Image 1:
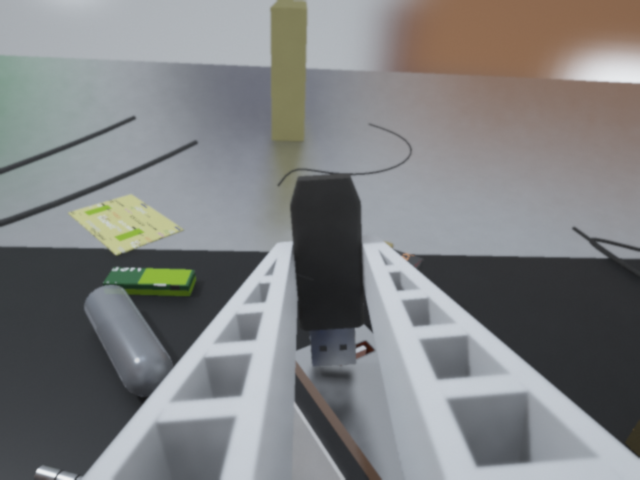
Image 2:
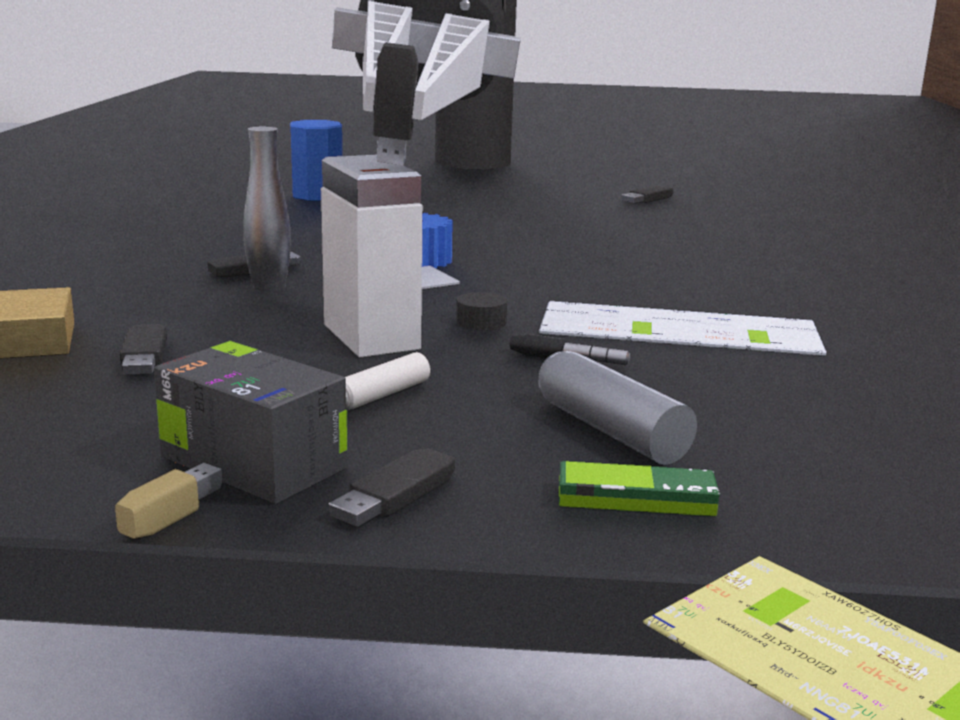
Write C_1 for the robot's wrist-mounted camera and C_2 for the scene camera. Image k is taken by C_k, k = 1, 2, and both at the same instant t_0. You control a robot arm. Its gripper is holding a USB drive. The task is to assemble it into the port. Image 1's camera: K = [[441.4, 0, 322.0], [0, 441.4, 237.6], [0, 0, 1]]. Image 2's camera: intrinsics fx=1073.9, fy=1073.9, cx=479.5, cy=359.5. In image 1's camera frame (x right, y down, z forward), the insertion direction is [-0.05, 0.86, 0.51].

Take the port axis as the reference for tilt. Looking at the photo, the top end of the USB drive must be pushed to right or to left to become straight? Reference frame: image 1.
right

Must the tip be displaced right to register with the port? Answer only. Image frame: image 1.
Yes

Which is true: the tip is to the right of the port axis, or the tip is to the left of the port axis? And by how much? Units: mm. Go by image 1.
Left, 5.3 mm

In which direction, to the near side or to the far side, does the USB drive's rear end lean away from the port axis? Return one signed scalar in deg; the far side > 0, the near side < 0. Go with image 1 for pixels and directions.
10

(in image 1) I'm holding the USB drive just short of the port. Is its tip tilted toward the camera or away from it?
Toward the camera.

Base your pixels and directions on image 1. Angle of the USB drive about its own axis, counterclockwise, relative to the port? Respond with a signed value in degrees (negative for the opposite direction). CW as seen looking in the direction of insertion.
-30

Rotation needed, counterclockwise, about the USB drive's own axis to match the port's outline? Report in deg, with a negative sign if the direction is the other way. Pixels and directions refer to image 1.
30

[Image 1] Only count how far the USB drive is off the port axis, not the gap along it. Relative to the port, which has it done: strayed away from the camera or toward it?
toward

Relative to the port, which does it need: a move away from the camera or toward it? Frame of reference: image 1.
away

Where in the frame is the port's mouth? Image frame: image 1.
(353, 352)

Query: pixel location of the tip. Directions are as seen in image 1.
(333, 361)

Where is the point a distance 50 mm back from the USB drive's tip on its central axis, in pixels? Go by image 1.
(324, 180)

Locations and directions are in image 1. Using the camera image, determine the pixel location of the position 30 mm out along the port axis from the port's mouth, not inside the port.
(363, 266)

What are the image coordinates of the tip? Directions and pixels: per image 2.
(390, 161)

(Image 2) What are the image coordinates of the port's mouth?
(374, 170)

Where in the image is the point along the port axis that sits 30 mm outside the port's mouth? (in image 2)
(374, 99)

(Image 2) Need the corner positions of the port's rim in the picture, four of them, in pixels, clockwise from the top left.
(359, 170), (385, 168), (389, 170), (363, 172)

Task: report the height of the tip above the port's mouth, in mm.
2.8 mm

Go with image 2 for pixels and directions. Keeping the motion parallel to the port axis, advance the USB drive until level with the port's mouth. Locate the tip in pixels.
(390, 168)

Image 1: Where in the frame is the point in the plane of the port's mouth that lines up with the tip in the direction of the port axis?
(333, 368)

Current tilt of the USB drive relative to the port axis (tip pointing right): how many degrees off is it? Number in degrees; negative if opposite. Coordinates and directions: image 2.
-4
